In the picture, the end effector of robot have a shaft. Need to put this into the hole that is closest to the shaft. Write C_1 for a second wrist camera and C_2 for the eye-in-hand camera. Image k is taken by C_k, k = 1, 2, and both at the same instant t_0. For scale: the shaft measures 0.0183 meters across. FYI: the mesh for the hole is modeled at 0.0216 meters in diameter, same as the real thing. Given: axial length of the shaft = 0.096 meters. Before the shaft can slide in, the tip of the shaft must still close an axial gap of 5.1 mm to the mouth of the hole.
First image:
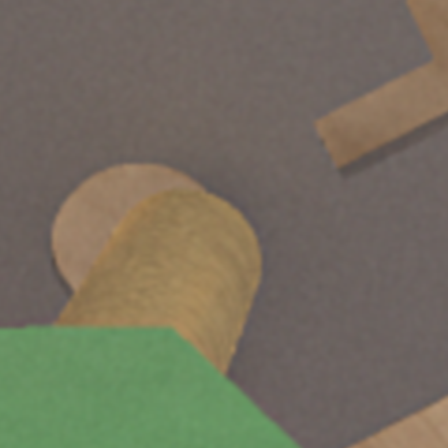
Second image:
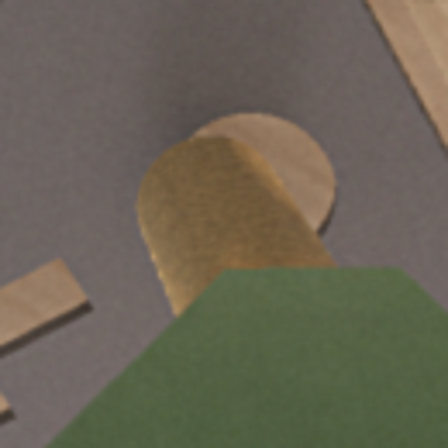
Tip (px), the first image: (185, 262)
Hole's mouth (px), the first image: (140, 249)
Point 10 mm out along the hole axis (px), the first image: (143, 274)
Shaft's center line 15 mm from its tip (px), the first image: (166, 301)
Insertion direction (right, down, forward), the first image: [-0.17, -0.34, 0.93]
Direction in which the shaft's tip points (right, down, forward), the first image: [0.03, -0.33, 0.94]
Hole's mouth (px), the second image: (252, 193)
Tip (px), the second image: (210, 204)
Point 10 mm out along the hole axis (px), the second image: (250, 217)
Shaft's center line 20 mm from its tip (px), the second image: (236, 254)
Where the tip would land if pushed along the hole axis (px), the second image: (211, 192)
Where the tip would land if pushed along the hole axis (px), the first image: (183, 249)
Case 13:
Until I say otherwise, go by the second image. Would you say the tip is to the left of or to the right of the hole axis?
Left
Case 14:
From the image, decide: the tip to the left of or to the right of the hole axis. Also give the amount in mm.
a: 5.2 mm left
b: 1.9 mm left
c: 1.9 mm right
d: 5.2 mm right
a
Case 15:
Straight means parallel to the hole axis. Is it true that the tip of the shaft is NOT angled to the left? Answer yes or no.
no
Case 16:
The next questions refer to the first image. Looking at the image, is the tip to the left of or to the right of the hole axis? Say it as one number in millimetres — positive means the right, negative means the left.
+5.1
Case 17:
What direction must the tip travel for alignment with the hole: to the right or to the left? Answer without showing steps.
Left
